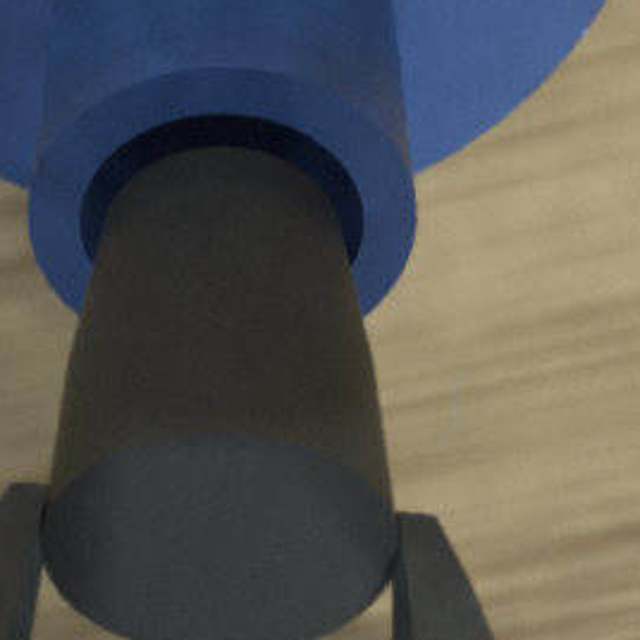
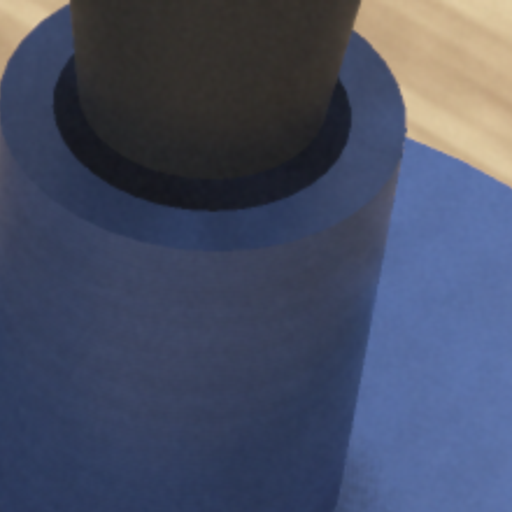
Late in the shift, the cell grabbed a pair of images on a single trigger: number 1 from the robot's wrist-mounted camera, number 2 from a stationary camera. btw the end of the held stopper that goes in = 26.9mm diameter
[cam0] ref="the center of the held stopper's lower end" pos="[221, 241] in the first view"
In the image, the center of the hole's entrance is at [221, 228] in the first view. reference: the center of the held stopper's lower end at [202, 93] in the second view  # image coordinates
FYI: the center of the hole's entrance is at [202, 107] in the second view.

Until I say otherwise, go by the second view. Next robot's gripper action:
It's lined up and straight, so push it straight in.
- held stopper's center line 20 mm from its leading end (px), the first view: [220, 394]
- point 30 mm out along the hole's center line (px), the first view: [219, 465]
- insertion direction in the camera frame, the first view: [0.03, -0.72, 0.69]
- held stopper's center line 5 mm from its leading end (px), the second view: [207, 49]
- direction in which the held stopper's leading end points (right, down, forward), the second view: [-0.03, 0.61, 0.79]
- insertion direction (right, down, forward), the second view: [-0.03, 0.62, 0.79]
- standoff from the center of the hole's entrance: 2 mm
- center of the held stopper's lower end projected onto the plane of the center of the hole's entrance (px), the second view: [201, 107]
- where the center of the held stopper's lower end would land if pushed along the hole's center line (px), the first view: [221, 229]
